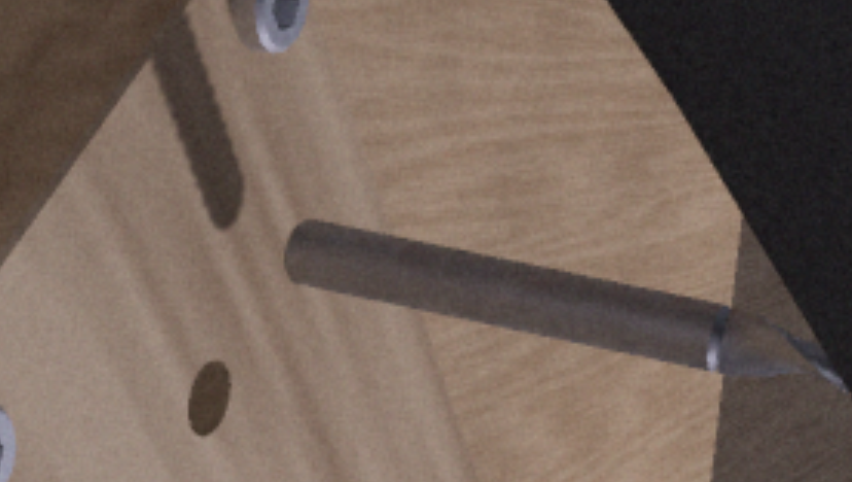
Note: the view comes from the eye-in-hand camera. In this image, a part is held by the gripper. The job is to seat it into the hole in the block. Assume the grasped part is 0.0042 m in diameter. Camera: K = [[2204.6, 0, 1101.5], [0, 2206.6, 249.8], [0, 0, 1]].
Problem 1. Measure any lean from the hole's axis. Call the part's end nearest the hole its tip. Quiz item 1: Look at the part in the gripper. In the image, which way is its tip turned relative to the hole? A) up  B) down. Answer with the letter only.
A
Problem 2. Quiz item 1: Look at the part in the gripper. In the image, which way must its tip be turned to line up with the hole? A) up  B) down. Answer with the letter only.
B
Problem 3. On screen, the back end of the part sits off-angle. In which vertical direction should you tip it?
Up
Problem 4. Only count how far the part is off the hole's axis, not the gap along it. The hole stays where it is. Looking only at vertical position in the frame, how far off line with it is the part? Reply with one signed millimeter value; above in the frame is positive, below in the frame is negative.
+10 mm
